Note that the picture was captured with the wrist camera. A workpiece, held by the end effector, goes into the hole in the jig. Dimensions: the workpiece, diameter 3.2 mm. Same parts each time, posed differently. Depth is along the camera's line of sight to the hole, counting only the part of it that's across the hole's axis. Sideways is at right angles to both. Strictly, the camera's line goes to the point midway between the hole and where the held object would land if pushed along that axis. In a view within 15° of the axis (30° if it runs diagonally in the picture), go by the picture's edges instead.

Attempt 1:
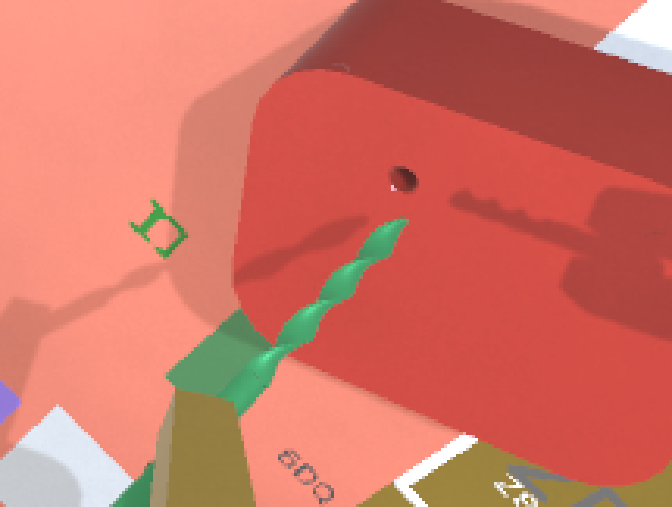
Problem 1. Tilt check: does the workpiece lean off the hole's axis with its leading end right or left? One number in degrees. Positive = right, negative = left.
+6

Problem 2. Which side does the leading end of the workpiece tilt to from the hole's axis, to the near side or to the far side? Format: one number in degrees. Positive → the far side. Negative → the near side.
-9
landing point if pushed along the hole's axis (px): (422,190)

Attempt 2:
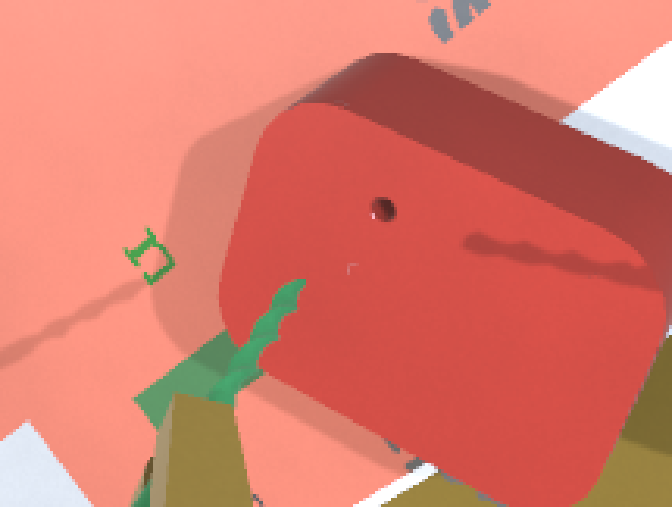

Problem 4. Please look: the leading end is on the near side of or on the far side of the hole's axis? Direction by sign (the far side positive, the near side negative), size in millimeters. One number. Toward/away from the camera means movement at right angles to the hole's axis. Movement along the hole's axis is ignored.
+1.6

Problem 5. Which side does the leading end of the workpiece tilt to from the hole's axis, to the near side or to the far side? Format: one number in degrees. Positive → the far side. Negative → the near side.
+9
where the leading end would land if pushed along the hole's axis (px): (372,214)

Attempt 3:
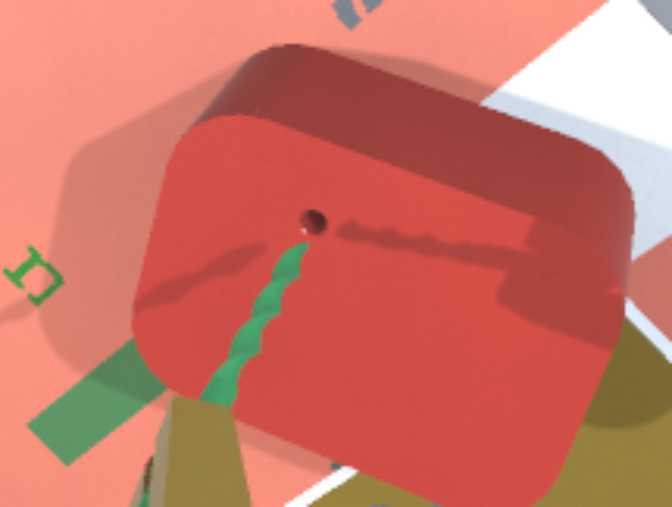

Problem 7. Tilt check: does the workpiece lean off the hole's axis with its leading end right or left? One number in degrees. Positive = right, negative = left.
0

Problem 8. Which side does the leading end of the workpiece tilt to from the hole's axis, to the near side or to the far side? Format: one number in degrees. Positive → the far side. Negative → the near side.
0
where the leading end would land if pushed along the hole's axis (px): (313,223)

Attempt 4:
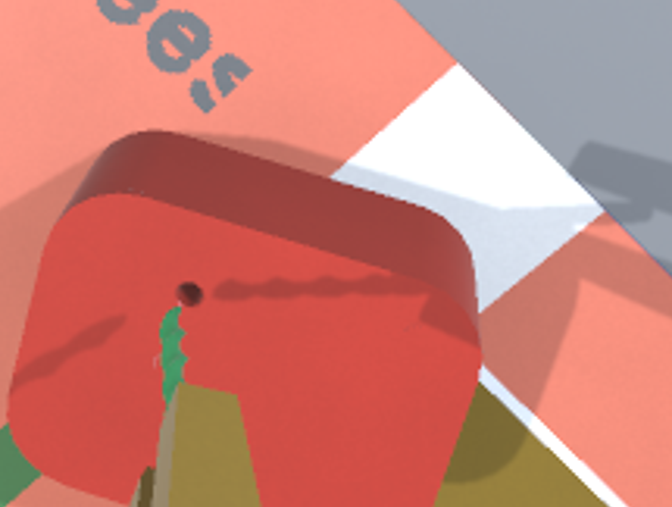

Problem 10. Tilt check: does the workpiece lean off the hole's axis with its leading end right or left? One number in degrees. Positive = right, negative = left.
-9

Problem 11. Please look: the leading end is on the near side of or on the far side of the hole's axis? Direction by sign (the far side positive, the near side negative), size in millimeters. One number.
-0.9

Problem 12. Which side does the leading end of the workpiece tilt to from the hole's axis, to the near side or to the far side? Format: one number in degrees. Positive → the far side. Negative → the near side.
+10
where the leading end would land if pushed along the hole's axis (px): (182,286)

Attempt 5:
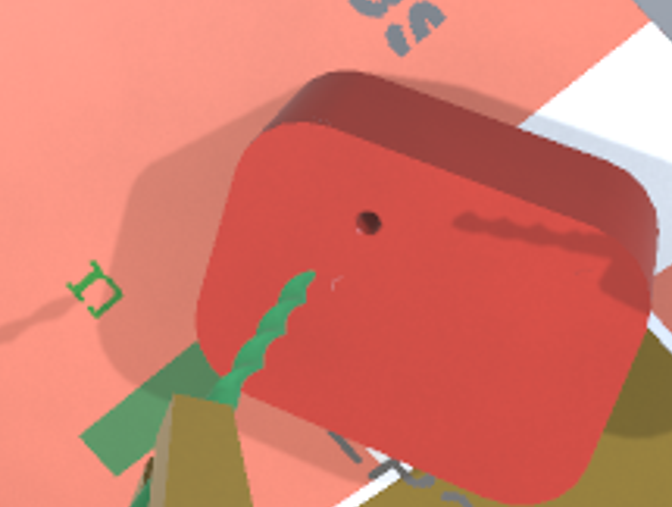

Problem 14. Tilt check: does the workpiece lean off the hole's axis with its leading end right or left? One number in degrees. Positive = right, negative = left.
+1

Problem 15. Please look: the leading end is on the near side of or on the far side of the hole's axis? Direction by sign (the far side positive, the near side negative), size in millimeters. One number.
-1.9

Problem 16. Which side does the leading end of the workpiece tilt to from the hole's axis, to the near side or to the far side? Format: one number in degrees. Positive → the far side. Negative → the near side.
-1
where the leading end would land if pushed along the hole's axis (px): (355,200)

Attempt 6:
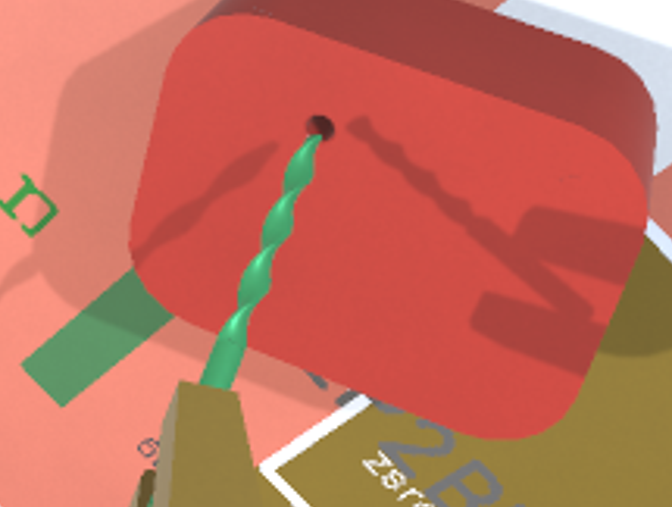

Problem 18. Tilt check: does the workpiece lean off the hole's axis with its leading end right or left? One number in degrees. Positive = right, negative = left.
+2

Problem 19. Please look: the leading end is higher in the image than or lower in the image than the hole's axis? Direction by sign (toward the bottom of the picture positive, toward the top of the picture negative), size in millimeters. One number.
-1.6

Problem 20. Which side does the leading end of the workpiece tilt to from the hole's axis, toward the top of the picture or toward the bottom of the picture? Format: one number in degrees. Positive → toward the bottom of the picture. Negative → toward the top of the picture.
-21
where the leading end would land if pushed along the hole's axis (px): (326,118)

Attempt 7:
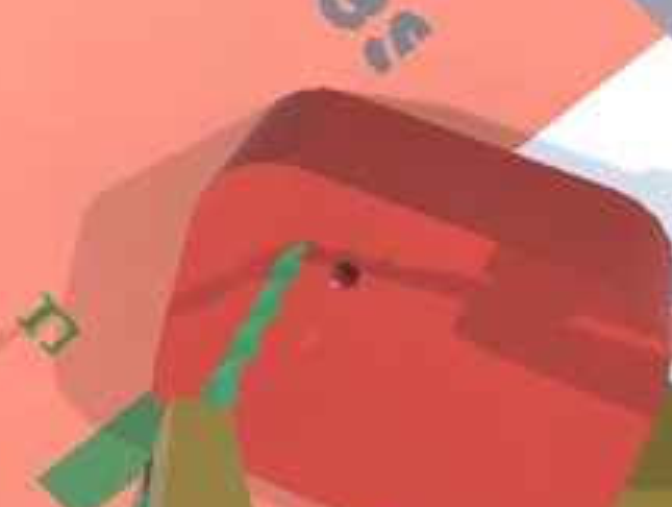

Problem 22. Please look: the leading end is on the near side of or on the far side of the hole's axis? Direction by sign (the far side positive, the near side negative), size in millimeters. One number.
-0.2

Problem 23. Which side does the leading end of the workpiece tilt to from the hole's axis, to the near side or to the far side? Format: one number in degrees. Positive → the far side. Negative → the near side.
-1
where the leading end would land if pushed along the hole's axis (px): (299,249)
